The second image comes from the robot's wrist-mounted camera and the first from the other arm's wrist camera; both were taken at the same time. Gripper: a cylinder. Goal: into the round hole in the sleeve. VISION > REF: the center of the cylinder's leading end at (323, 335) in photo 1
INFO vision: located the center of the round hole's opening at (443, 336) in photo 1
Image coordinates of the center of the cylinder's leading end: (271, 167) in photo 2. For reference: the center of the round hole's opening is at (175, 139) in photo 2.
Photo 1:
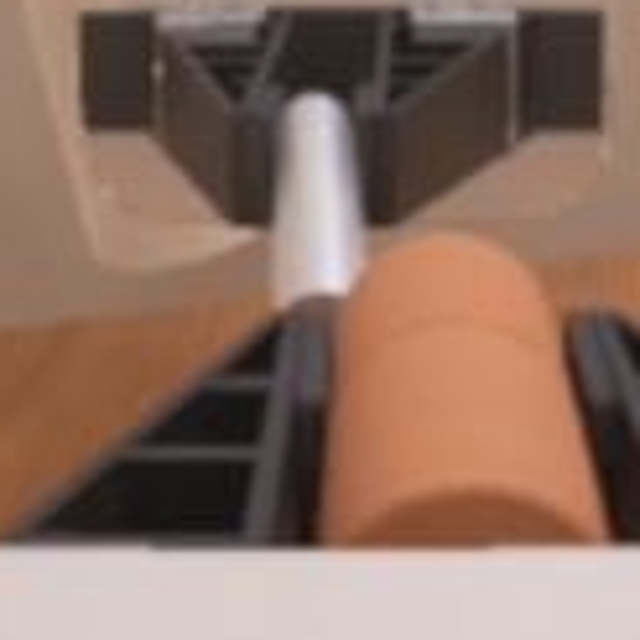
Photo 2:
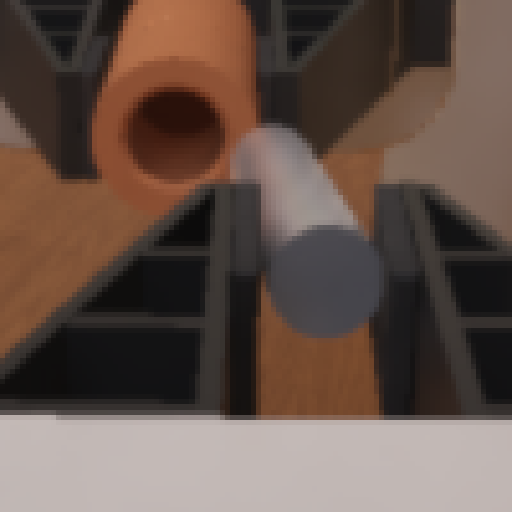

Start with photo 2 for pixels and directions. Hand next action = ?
Swing the cylinder's tail end 3° to the left and 8° away from the viewer, pivoting on its leading end. Move the cylinder 12.0 mm to the left and 1.6 mm toward the viewer. Then slide it straight in.

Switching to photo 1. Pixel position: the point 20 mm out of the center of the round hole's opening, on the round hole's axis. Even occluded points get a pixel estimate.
(437, 269)

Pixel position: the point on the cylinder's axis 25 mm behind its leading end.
(318, 229)

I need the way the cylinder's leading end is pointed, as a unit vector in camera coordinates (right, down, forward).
[0.07, 0.49, -0.87]

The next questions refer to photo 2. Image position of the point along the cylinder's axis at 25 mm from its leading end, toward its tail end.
(291, 209)

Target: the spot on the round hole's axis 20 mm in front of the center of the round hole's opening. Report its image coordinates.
(168, 191)

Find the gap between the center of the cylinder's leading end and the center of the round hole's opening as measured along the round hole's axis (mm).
5.3

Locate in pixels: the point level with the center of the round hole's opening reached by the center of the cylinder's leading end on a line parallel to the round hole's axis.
(270, 154)

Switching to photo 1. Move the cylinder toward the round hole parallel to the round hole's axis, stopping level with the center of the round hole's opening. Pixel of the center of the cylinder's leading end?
(321, 355)
